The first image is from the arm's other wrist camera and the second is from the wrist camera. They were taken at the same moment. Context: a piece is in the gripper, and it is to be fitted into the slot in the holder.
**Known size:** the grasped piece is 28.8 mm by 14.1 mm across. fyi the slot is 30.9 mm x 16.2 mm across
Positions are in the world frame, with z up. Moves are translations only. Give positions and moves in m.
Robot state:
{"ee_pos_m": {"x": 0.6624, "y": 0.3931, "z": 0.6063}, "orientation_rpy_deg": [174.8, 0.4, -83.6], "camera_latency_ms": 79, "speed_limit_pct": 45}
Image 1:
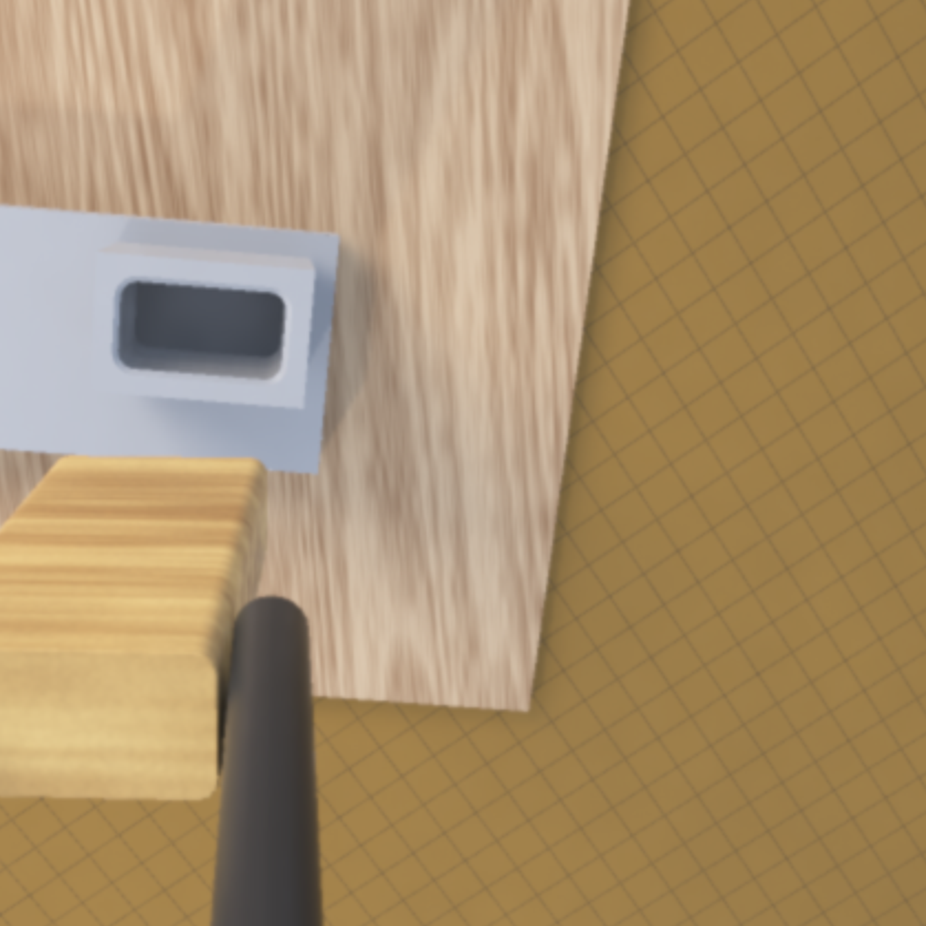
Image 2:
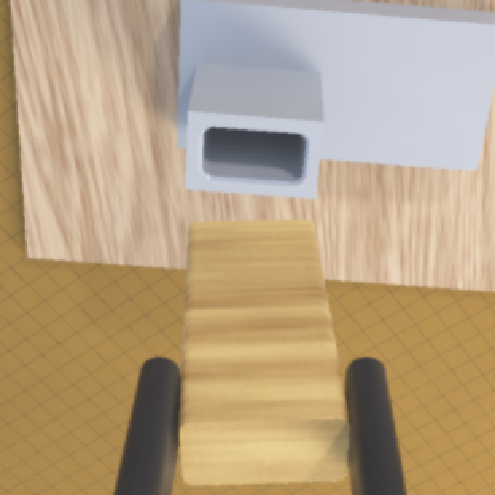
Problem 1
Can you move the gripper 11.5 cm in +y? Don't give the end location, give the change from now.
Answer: {"x": 0.0000, "y": 0.1150, "z": 0.0000}
